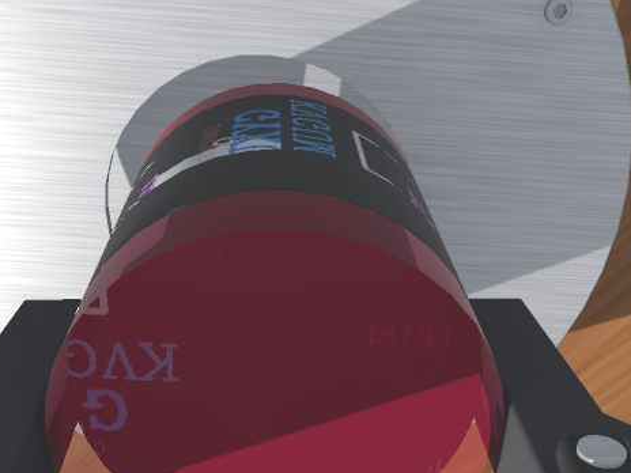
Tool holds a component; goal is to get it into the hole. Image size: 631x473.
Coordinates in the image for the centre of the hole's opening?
(262, 218)
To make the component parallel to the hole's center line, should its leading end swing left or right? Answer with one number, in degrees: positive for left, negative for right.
0
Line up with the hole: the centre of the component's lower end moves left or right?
left
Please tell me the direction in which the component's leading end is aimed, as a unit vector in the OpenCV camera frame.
[-0.05, -0.55, 0.83]
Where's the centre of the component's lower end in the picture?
(277, 229)
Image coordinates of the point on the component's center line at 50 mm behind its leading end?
(278, 381)
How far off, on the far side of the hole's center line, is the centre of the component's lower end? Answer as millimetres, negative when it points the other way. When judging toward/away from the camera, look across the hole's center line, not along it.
1.9
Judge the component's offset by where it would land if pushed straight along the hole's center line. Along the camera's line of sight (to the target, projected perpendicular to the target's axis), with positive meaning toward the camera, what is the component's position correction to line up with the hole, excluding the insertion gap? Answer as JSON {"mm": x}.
{"mm": 1.9}
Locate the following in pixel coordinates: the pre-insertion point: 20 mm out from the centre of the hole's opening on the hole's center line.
(260, 266)
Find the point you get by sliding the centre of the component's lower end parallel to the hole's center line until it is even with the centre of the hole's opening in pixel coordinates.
(277, 229)
